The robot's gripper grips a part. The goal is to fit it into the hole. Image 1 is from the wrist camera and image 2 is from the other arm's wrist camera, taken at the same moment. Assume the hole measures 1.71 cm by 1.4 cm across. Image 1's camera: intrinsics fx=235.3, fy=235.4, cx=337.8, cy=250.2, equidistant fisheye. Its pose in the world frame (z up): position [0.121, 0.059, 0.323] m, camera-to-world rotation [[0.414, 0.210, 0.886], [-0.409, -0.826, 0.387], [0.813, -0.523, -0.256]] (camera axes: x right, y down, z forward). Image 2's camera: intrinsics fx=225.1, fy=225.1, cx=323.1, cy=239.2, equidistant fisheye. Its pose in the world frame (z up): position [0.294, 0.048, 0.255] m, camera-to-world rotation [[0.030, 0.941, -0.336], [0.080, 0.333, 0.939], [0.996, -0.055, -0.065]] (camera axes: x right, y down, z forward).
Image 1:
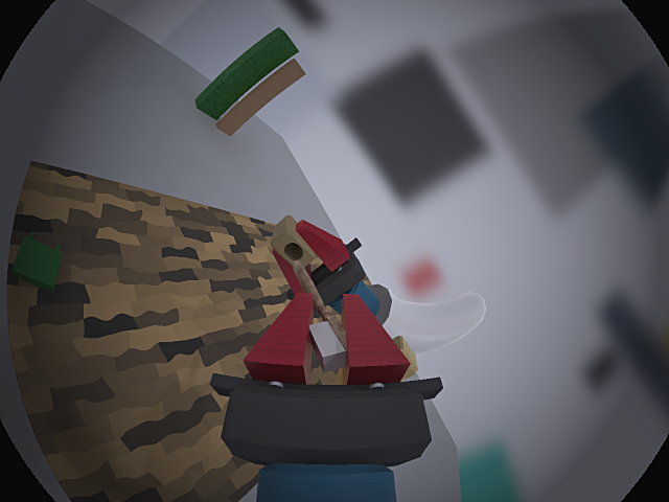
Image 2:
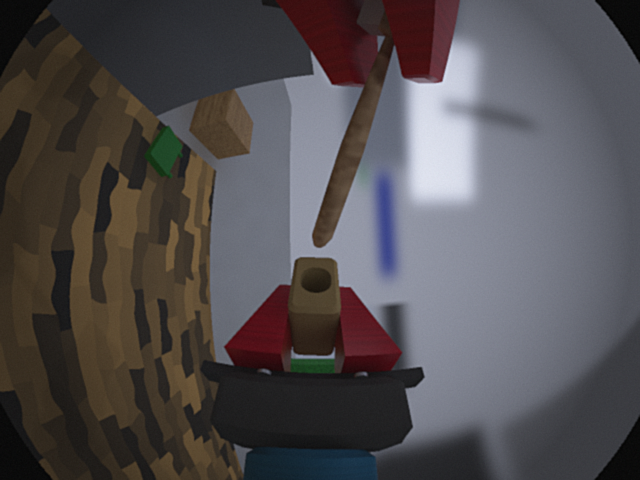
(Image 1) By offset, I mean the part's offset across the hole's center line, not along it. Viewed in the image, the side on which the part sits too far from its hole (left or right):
Right

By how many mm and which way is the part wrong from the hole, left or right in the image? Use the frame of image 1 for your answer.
2 mm right

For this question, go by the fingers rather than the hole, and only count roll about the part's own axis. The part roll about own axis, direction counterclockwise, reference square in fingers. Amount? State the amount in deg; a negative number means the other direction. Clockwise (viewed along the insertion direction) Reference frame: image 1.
3.4

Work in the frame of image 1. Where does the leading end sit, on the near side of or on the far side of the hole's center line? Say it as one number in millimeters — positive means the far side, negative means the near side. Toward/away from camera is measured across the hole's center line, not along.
1

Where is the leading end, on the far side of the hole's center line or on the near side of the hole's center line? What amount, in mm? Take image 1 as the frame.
1 mm to the far side

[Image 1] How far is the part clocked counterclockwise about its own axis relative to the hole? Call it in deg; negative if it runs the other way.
-38.8

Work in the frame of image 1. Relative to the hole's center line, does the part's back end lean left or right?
right

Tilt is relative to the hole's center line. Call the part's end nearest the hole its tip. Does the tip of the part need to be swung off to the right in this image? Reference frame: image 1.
Yes.

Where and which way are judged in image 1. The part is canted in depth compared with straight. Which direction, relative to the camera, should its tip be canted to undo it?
Toward the camera

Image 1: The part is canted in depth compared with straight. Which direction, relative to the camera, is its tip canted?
Away from the camera

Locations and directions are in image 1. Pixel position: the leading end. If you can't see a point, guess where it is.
(296, 264)

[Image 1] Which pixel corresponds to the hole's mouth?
(293, 251)

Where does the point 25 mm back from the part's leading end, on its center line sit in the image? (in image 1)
(303, 278)

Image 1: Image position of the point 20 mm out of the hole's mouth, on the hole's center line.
(293, 263)

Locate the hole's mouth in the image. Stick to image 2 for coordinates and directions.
(316, 279)

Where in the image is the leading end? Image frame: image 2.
(319, 244)

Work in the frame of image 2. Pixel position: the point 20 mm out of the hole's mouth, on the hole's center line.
(317, 242)

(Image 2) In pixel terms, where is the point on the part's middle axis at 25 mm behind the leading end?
(339, 186)

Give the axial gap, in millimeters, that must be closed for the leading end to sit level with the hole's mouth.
20 mm

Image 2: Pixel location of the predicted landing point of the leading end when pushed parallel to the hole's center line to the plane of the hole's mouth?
(317, 282)

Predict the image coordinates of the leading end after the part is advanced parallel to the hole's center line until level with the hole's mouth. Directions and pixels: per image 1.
(295, 252)

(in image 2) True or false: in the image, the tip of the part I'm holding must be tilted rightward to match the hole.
True
